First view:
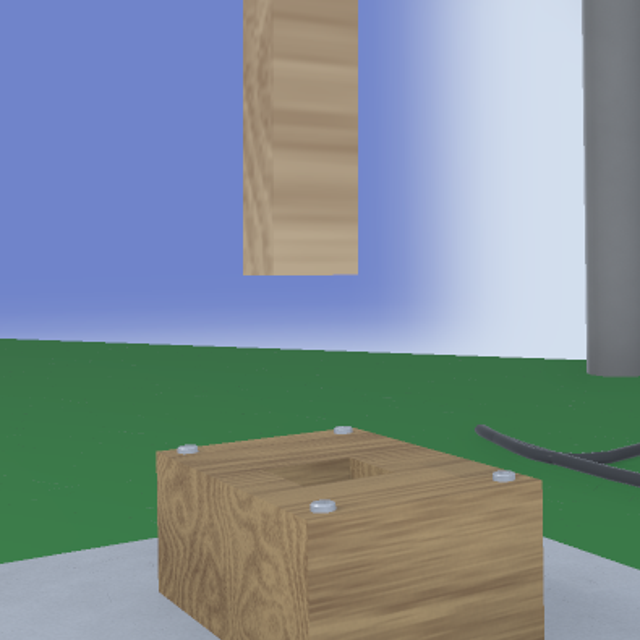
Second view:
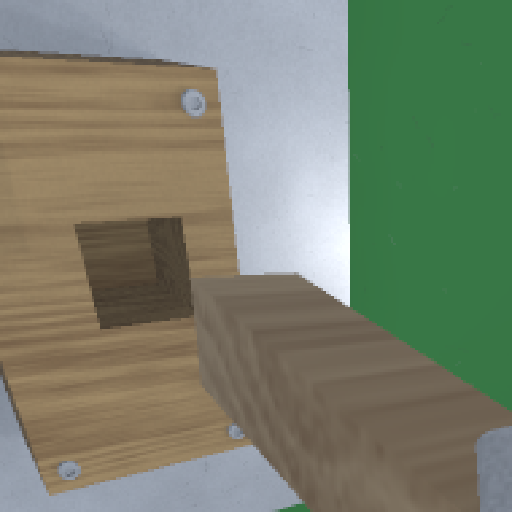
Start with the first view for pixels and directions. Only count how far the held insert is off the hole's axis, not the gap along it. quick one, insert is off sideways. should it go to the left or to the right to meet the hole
to the right
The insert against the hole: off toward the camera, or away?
toward the camera
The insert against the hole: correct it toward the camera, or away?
away
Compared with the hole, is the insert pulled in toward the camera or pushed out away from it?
Pulled in
